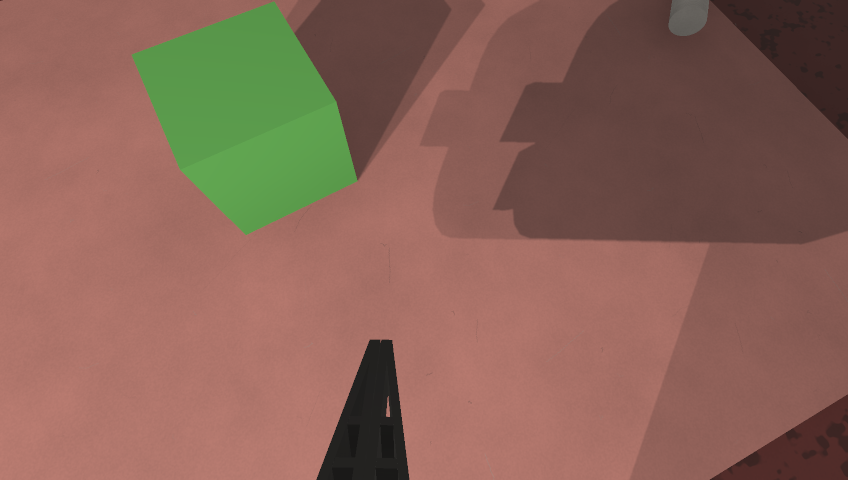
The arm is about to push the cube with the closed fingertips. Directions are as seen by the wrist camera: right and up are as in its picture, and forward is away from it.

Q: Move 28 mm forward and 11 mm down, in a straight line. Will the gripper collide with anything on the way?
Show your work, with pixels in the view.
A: Path of the gripper's tip: (381, 355) to (388, 365)
Height above the table: 42 mm to 12 mm
Nothing is in the way.
Answer: No.
